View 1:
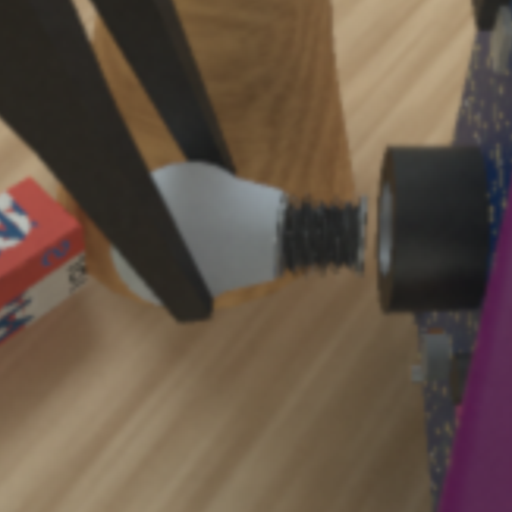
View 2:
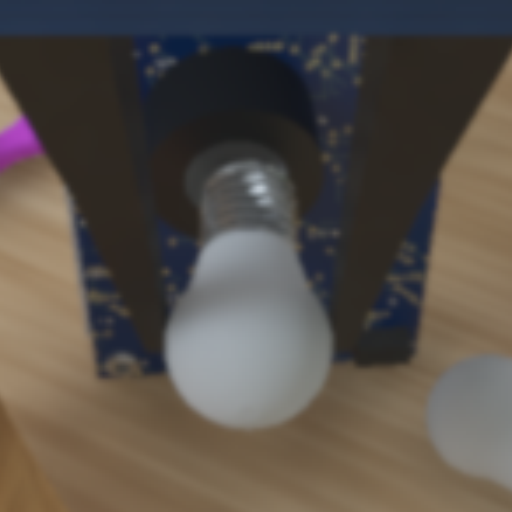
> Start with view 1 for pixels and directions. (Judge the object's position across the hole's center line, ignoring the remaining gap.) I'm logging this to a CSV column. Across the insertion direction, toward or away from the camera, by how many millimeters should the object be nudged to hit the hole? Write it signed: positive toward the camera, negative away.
-1.4
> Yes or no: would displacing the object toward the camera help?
No
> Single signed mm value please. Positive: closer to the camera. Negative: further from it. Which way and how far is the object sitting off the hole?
1.4
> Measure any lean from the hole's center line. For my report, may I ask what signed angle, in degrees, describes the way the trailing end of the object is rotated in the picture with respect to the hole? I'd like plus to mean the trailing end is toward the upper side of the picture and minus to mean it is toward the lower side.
+2°
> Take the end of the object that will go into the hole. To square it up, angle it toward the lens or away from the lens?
Away from the lens
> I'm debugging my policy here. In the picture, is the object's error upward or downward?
Downward
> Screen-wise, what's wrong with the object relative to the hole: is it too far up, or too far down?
It's too far down on the screen.
